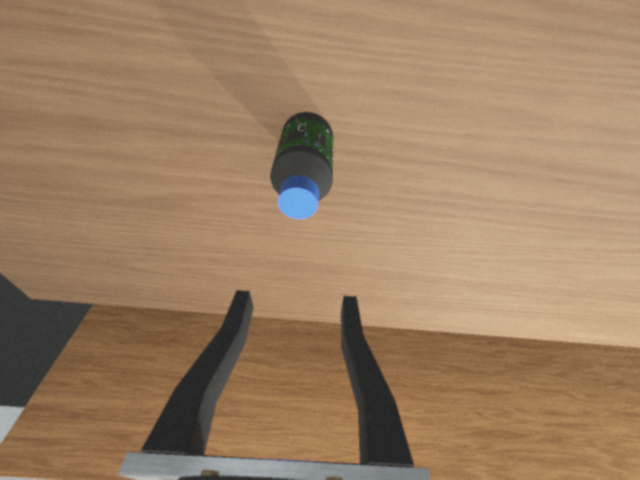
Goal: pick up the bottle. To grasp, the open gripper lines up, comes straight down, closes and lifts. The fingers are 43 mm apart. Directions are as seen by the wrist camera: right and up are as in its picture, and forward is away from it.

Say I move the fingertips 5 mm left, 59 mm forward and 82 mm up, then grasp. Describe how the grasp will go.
The fingers miss it, and close on air.

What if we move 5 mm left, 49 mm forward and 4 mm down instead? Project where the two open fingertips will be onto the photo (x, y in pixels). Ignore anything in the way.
(262, 290) and (328, 294)

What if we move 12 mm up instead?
(251, 275) and (341, 279)

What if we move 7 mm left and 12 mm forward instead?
(244, 294) and (327, 299)

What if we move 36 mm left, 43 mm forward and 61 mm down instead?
(209, 383) and (278, 387)
